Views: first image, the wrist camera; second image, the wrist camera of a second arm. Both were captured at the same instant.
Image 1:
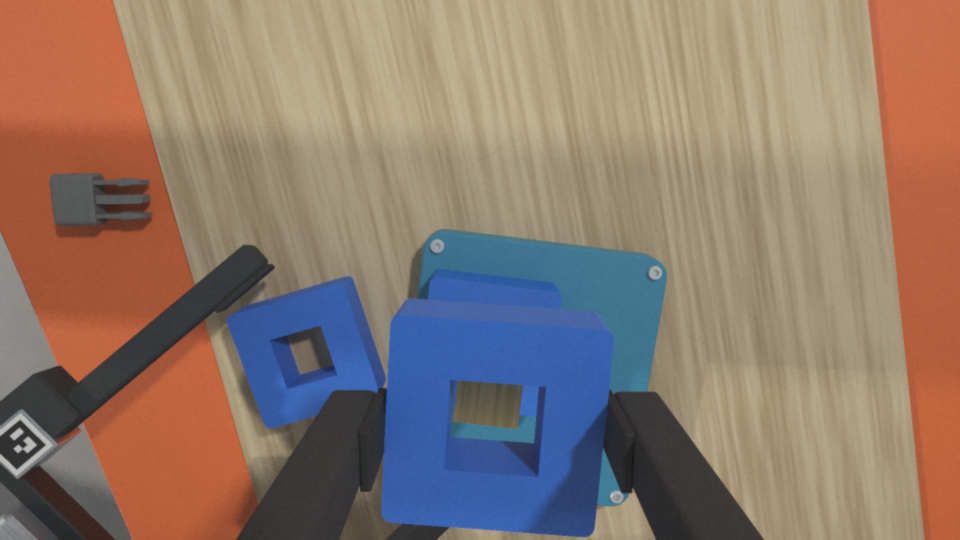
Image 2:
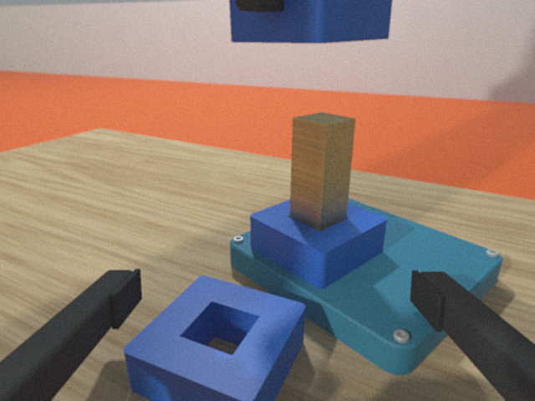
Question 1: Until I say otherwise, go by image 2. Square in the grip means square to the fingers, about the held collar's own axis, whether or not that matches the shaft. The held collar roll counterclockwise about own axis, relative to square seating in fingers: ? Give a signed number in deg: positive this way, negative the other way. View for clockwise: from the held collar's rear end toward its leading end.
-4
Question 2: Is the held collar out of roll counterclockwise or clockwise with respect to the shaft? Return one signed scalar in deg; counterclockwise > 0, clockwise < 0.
+3
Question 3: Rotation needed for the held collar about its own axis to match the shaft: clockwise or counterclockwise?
clockwise
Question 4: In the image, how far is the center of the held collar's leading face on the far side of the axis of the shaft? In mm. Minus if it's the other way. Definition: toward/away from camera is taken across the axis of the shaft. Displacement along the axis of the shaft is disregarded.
+6.7
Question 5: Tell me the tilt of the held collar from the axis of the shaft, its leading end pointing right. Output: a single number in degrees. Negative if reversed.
+1
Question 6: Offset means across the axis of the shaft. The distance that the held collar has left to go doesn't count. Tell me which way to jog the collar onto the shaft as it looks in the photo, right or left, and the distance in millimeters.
Right, 7.7 millimeters
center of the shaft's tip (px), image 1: [489, 394]
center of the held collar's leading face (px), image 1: [494, 399]
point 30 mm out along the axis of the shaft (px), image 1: [489, 437]
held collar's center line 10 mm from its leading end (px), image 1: [494, 415]
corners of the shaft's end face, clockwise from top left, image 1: [460, 359], [526, 367], [517, 429], [452, 421]
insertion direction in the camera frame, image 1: [0.01, -0.17, 0.99]
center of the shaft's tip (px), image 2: [324, 118]
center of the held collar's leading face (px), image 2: [309, 40]
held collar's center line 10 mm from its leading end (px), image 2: [310, 14]
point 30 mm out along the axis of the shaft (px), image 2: [328, 43]
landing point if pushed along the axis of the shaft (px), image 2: [306, 114]
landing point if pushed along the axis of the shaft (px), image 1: [493, 361]
